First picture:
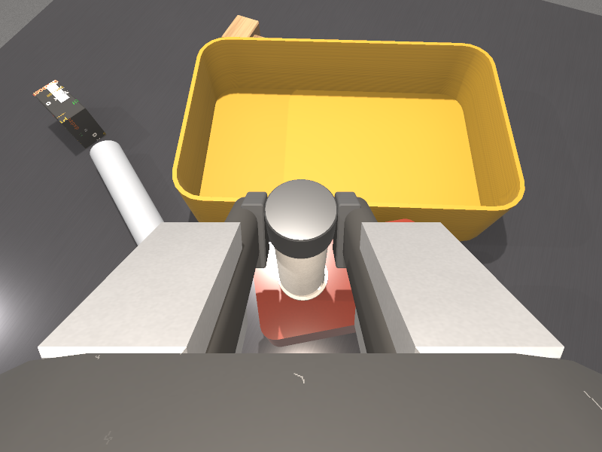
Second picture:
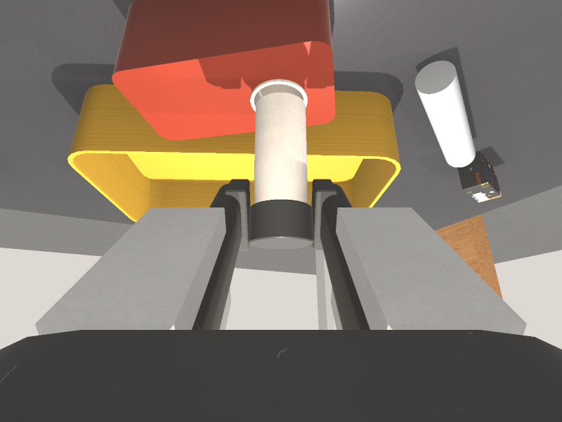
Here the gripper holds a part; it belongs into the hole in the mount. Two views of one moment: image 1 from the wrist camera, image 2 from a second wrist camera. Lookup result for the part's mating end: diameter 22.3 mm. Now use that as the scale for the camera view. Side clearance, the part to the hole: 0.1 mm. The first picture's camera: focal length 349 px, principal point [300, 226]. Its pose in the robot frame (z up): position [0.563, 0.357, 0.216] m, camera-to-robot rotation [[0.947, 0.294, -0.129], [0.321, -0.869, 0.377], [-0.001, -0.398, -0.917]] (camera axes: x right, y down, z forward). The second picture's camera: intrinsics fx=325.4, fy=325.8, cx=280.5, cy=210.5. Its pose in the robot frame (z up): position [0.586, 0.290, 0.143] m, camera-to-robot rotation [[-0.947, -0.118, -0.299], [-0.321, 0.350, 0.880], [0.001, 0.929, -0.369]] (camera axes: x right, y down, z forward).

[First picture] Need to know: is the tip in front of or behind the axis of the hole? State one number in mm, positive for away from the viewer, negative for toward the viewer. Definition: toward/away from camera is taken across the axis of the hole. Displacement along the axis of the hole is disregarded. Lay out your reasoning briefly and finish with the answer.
The first picture: tip at [301, 274], hole at [302, 274]
The second picture: tip at [280, 107], hole at [278, 102]
Let g be the gap along the axis, d the offset away from the first picture's camera, and s the offset to the right in the first picture
s ≈ -0.7 mm
In the first picture it looks 0.4 mm out along the axis: 0.27 g + 0.96 d + 0.01 s = 0.4
In the second picture it looks 2.4 mm out along the axis: 0.76 g + 0.64 d = 2.4
Solving: g = 3.7 mm, d = -0.6 mm
So: -0.6
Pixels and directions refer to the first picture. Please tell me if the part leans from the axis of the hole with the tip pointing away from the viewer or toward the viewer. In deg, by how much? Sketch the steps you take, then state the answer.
Tip at [301, 274]
50 mm back along its center line: [301, 224]
If it were straight, that would be at [301, 237]
The difference has a component of 12.9 px away from the viewer
At about 2.48 px/mm, that's 12.9 / 2.48 = 5.2 mm
Its rear end leans asin(5.2 / 50) = 6° that way, so its tip points toward the viewer
So: toward, 6 degrees
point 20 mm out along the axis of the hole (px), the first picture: [302, 263]
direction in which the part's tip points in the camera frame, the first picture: [0.00, 0.49, 0.87]
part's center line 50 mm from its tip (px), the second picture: [280, 216]
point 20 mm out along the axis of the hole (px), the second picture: [278, 139]
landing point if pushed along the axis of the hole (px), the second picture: [280, 101]
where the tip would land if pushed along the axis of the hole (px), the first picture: [301, 275]
